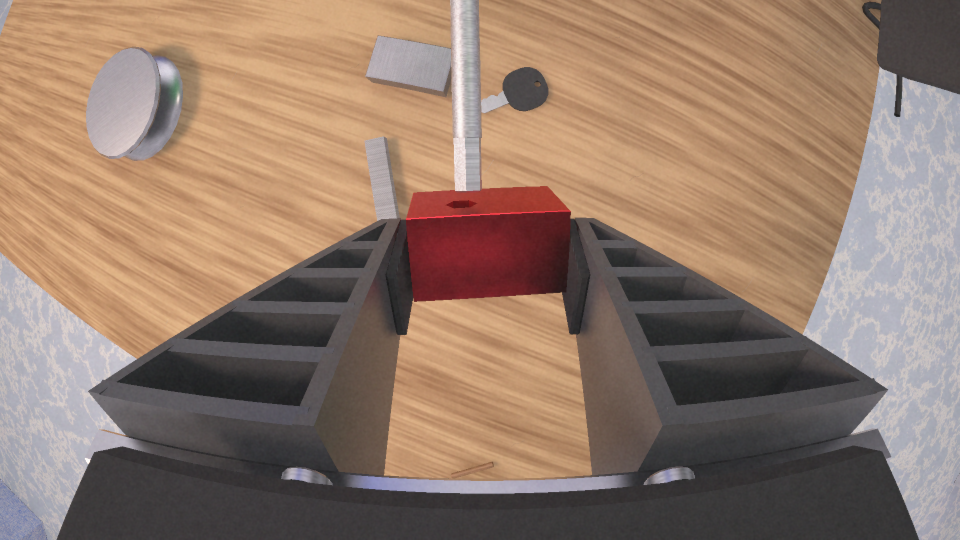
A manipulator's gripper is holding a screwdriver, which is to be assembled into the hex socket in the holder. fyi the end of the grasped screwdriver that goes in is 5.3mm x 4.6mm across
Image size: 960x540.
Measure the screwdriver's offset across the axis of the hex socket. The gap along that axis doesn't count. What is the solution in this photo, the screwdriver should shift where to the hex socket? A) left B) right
A

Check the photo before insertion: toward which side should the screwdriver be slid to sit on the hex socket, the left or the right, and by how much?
The left, 1.4 mm

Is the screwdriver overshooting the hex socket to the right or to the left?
right

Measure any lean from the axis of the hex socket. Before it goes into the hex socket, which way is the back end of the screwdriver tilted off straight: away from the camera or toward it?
The back end is tilted 10° away from the camera.
